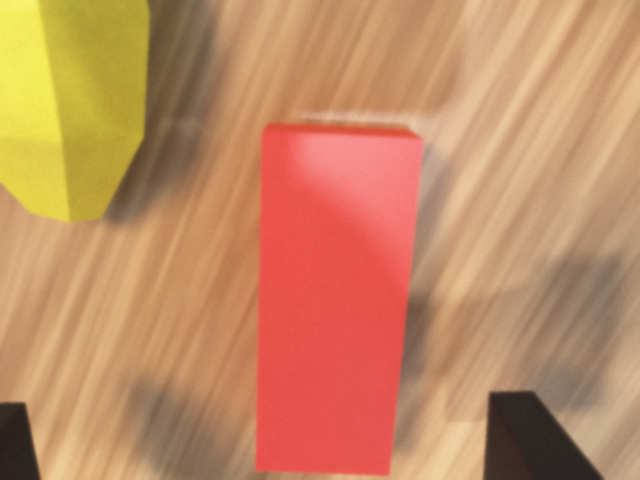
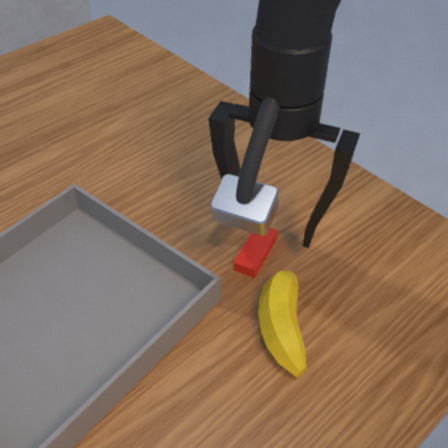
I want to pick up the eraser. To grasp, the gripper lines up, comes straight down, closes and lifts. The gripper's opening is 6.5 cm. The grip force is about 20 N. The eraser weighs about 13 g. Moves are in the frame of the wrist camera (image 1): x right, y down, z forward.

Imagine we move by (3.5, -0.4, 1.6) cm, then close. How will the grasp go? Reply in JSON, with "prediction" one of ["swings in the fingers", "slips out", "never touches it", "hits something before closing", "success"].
{"prediction": "hits something before closing"}

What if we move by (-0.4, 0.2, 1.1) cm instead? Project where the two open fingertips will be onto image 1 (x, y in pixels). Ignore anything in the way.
(48, 450) and (442, 441)
